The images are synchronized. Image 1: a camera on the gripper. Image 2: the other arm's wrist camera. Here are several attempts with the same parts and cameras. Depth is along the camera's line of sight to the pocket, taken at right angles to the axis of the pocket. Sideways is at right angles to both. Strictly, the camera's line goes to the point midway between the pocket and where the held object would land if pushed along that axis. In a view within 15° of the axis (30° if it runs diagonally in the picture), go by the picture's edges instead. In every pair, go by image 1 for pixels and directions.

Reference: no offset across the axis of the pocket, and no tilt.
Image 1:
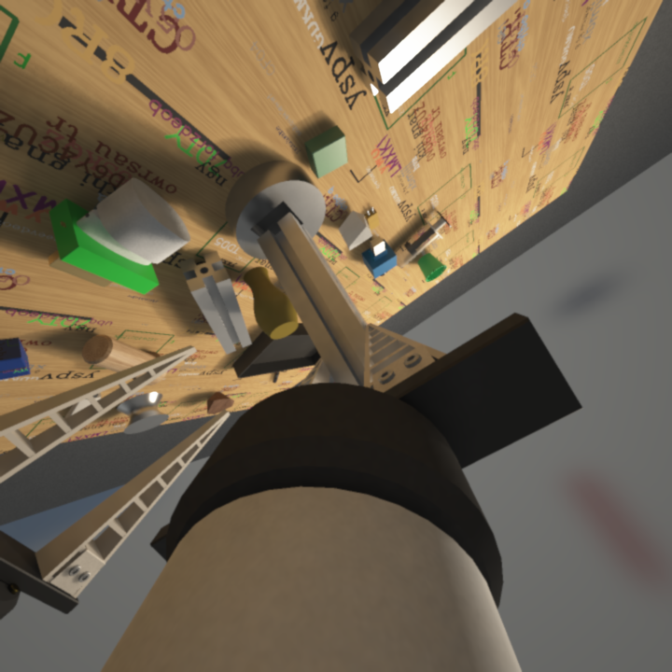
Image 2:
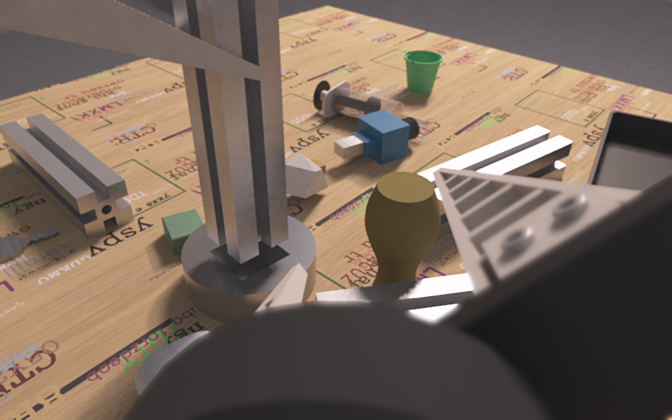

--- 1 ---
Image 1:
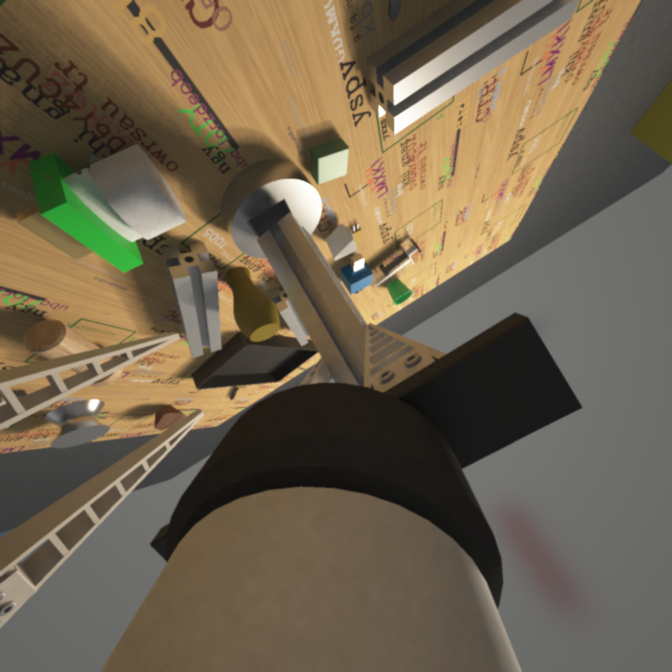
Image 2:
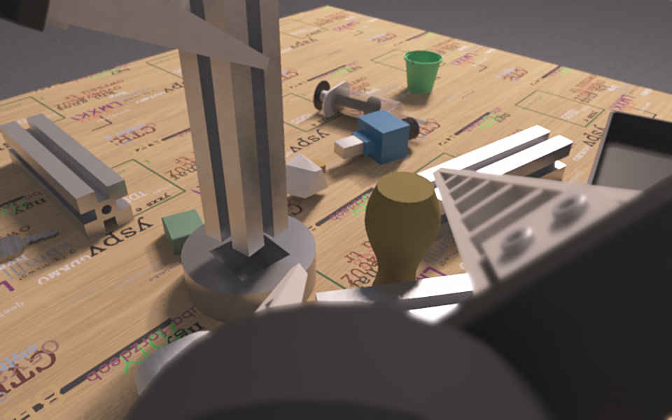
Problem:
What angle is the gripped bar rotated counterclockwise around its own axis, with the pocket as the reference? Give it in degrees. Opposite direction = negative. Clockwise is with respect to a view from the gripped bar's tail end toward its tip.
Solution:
11
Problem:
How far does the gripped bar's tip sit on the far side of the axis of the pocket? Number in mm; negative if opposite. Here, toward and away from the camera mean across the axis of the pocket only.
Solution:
1.3
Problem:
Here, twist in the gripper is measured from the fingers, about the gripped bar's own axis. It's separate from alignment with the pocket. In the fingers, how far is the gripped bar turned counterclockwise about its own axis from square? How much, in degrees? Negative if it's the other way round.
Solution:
0
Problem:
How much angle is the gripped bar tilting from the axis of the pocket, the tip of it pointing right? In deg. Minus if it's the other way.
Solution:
0
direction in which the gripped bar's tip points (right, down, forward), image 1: [-0.48, -0.82, 0.33]

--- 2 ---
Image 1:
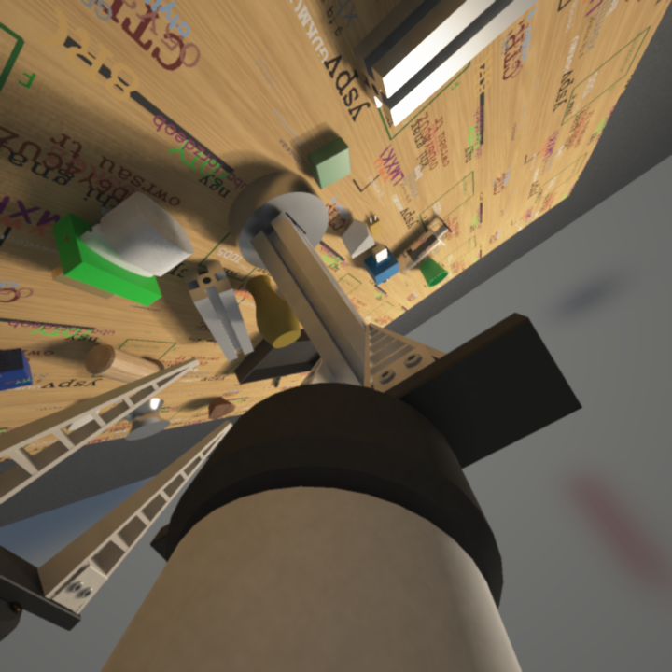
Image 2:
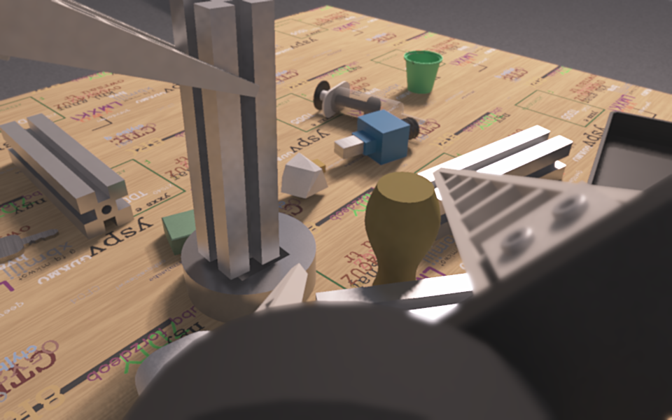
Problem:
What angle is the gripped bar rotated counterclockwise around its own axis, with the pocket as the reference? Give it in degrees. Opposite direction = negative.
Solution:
0
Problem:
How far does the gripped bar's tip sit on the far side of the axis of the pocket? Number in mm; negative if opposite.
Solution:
-6.6
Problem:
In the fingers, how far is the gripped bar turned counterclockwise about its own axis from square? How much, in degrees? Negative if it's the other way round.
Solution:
0
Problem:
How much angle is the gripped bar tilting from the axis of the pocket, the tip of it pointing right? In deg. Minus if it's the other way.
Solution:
-2
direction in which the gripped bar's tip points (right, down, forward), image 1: [-0.52, -0.81, 0.28]

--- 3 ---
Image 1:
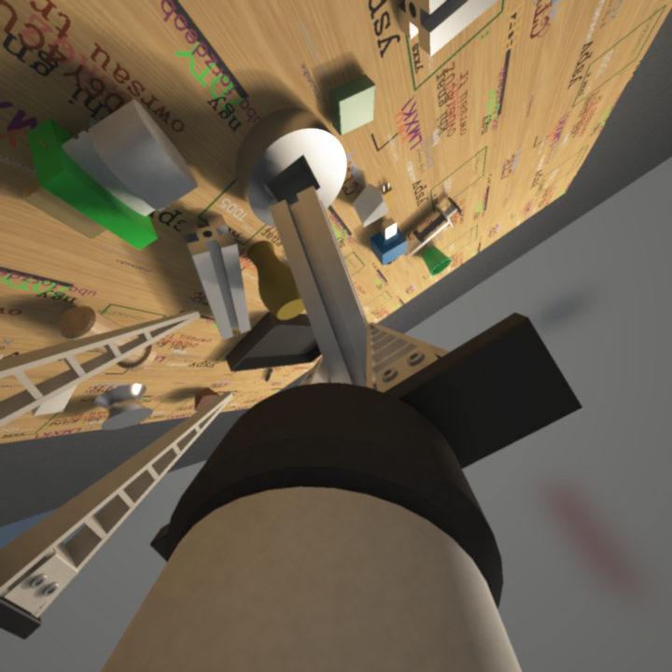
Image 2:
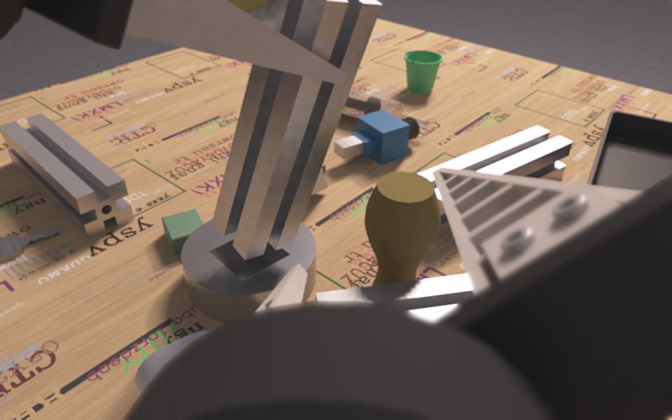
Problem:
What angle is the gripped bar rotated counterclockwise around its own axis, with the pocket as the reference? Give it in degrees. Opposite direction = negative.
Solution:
-1
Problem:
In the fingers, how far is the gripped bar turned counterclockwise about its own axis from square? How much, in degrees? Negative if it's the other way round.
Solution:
-3
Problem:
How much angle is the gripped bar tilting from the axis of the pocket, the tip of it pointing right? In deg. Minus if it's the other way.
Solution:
12
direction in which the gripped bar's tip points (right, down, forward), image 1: [-0.34, -0.94, 0.08]
